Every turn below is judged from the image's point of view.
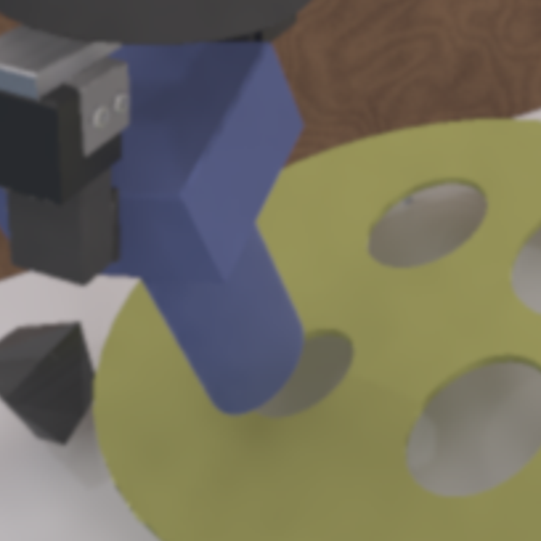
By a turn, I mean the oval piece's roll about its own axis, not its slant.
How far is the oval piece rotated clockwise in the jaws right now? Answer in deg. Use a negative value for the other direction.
-1.4
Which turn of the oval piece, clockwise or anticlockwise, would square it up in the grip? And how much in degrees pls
1.4 degrees clockwise
